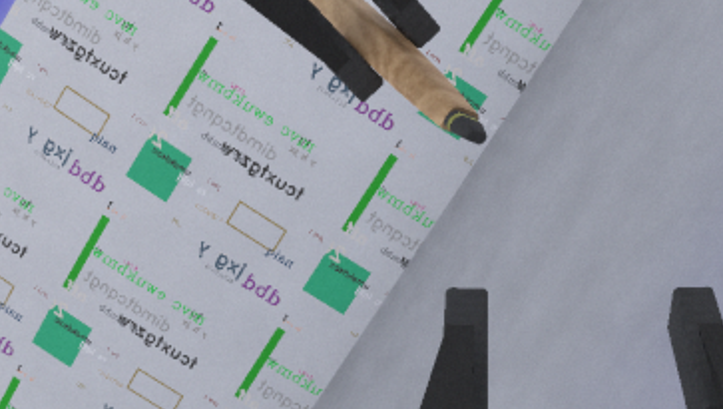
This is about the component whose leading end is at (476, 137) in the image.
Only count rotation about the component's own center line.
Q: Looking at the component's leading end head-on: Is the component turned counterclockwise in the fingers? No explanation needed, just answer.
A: yes
